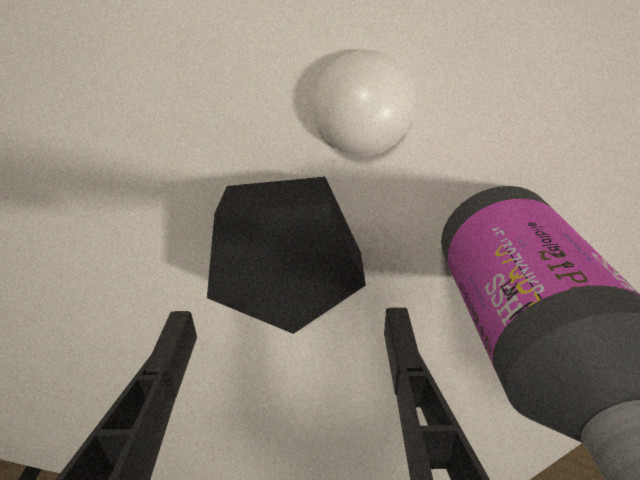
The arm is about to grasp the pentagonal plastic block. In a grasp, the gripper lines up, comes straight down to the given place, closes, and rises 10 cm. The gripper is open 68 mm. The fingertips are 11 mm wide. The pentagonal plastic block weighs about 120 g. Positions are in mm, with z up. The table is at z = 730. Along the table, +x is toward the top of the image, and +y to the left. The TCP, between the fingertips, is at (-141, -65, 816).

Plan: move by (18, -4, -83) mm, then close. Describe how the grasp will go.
A finger hits the pentagonal plastic block on the way in.

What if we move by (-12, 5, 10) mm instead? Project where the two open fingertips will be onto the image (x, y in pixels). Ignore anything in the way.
(178, 369) and (371, 366)

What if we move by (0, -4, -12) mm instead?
(213, 301) and (390, 298)
